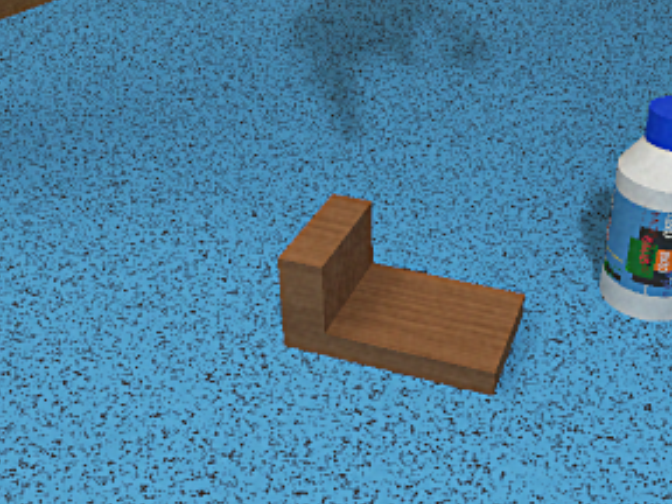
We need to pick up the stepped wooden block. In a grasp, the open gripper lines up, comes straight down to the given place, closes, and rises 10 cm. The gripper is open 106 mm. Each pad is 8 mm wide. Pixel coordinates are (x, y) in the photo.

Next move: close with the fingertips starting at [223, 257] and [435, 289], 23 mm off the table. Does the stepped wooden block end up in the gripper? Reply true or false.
true
